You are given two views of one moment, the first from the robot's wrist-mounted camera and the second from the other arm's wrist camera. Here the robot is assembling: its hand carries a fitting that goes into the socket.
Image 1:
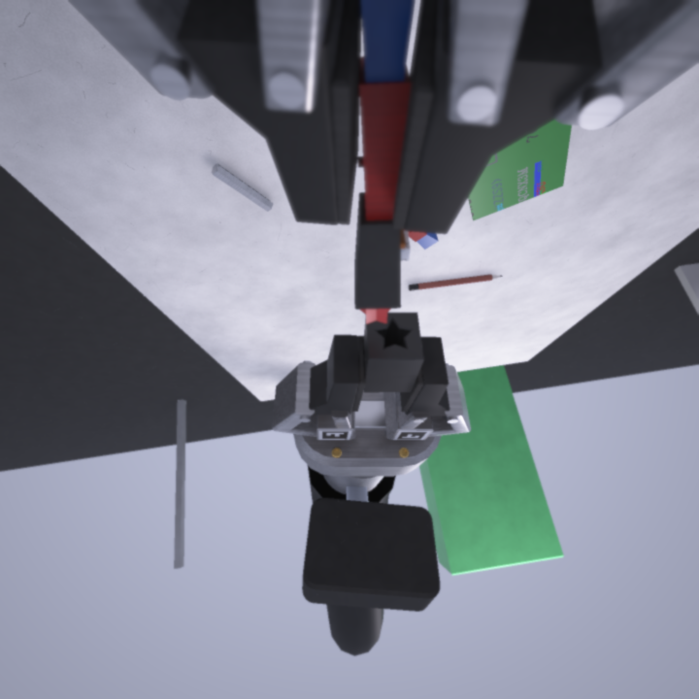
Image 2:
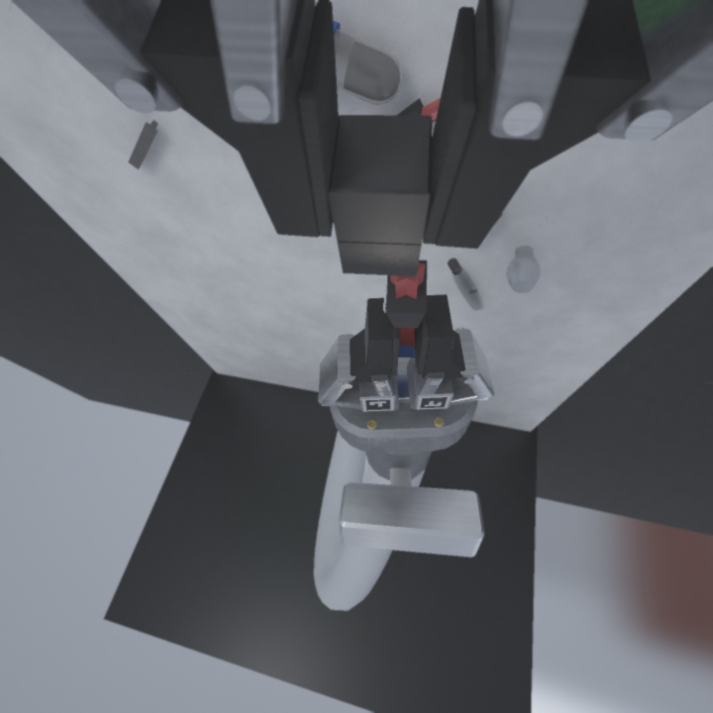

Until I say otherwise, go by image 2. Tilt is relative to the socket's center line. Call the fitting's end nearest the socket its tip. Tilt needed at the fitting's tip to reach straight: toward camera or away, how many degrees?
Away, 7°
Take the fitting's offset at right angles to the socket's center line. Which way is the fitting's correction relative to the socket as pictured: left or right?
Left
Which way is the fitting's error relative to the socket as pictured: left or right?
Right
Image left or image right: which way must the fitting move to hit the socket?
Image left
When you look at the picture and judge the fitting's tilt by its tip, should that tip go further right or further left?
The tip should go further right.
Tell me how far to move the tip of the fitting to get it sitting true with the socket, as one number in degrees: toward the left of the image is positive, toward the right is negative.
-3°
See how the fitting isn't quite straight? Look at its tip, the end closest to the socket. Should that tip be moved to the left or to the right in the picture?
Right
